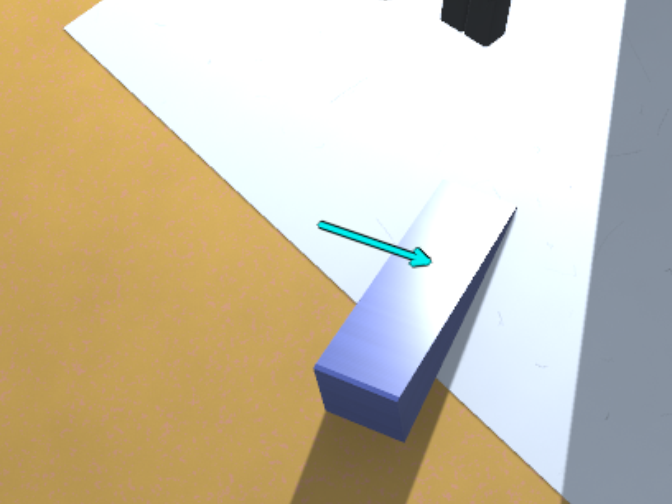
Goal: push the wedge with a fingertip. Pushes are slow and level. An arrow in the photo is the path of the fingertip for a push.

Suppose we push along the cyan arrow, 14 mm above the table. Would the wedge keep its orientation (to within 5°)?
No
